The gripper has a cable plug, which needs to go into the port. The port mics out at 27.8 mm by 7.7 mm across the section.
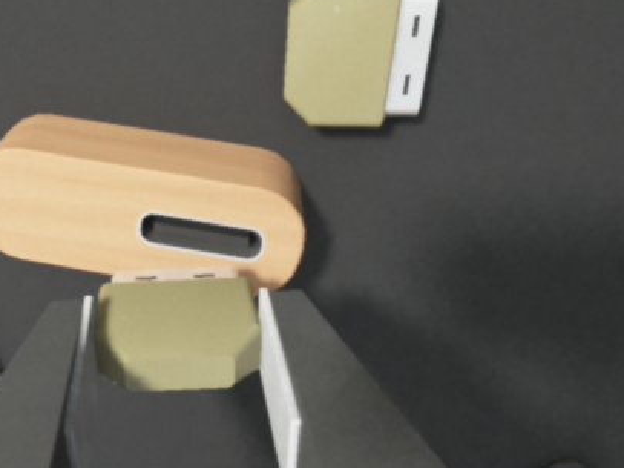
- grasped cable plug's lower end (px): (175, 281)
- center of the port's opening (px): (200, 236)
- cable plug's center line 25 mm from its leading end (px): (178, 358)
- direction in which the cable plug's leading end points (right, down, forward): [-0.02, -0.52, 0.86]
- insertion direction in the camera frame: [0.13, -0.51, 0.85]
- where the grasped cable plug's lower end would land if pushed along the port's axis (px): (181, 253)
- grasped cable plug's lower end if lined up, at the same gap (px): (195, 264)

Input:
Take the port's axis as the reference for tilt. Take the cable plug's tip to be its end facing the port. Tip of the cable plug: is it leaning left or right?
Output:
Left.

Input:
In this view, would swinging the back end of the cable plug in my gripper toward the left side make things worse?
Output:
No

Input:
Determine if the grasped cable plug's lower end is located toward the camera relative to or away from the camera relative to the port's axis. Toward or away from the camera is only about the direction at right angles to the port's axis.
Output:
away

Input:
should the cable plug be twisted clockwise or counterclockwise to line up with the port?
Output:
clockwise

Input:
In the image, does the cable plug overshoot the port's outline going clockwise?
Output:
No.
